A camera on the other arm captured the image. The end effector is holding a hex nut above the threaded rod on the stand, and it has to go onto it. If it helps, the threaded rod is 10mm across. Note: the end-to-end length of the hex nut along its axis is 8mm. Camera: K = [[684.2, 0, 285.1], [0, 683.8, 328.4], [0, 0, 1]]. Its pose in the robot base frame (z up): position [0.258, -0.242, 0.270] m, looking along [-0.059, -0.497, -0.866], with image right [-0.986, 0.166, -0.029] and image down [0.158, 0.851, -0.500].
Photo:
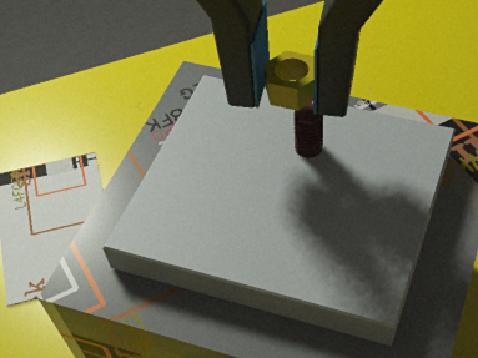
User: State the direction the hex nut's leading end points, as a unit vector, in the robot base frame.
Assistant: [0.00, 0.01, -1.00]
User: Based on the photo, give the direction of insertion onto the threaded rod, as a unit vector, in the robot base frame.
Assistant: [0.00, 0.00, -1.00]
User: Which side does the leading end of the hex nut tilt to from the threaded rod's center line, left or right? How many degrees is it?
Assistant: 0°
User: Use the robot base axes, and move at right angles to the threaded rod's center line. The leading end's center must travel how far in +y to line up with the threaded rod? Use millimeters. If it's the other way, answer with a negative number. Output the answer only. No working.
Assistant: 2.3
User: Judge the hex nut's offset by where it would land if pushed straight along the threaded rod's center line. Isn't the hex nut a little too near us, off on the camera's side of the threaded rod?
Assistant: No
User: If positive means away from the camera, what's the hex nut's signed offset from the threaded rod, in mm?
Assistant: +1.5 mm
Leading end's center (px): (292, 91)
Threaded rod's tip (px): (308, 112)
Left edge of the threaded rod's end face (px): (294, 112)
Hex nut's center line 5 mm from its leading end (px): (291, 78)
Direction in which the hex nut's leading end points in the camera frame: [0.03, 0.51, 0.86]
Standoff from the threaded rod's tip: 7.1 mm
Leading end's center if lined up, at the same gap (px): (308, 94)
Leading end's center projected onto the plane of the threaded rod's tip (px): (292, 109)
